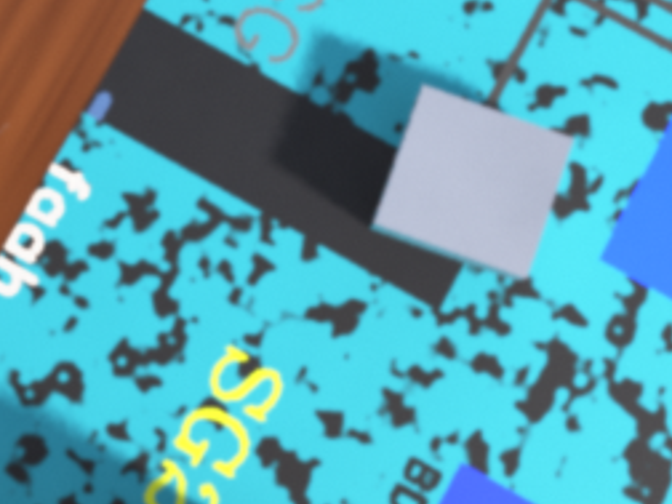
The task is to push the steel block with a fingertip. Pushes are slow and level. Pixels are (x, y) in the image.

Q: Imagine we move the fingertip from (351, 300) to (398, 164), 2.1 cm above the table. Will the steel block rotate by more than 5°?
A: Yes.
